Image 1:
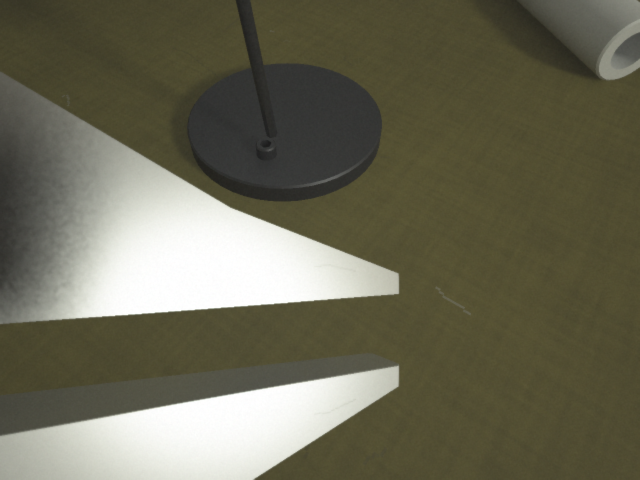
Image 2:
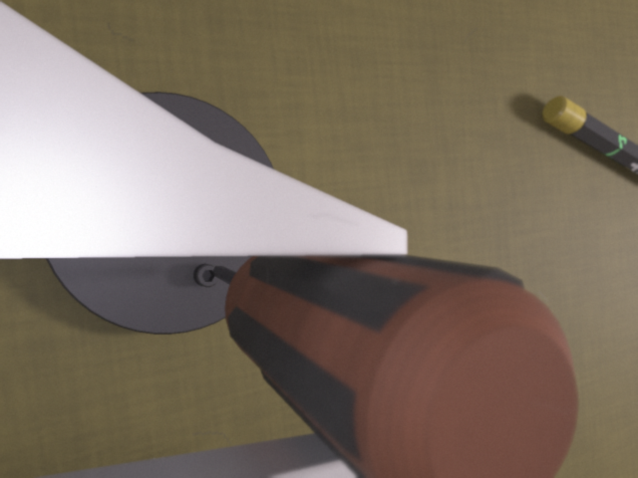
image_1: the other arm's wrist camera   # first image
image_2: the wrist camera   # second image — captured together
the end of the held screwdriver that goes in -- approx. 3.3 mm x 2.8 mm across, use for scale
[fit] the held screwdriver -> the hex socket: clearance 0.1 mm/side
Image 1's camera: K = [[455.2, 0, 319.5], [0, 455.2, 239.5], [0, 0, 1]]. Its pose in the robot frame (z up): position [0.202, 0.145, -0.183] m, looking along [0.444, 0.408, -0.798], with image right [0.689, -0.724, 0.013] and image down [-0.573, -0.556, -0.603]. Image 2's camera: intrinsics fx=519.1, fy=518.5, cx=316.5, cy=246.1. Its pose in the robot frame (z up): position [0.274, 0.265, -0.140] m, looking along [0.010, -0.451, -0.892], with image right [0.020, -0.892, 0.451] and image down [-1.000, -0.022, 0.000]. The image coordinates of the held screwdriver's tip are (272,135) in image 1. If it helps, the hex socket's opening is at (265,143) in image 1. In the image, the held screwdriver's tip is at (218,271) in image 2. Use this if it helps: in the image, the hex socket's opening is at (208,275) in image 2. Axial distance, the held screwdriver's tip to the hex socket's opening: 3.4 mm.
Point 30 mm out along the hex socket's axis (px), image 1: (255,49)
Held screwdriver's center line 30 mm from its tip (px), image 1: (250,36)
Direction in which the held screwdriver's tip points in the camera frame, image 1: [0.09, 0.61, 0.79]
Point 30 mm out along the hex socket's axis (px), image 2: (246,282)
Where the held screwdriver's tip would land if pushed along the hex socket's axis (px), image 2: (214,270)
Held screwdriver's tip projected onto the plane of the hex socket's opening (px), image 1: (272,144)
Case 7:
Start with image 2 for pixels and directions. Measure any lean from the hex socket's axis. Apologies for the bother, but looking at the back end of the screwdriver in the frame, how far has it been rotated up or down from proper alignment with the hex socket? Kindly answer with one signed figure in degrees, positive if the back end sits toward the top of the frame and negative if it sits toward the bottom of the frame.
-4°
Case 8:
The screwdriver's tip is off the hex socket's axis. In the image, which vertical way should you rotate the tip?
Down
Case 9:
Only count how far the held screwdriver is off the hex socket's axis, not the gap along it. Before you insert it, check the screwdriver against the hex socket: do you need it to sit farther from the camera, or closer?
Closer
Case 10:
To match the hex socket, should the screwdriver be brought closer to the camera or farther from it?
Closer
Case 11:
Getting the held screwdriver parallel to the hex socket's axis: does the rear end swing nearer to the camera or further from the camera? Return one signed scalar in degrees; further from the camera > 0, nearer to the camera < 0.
4
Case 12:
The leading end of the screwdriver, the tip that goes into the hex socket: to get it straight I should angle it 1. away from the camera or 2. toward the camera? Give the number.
2
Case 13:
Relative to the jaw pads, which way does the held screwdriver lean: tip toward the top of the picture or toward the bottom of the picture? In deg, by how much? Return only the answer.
Up, 3°
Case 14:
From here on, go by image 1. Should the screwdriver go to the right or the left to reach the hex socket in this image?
The left
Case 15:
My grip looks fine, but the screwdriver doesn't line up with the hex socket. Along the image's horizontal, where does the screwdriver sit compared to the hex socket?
To the right of it.
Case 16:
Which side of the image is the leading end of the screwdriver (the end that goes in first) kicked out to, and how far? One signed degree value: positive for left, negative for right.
-6°
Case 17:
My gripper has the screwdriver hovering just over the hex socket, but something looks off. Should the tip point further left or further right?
Further left.
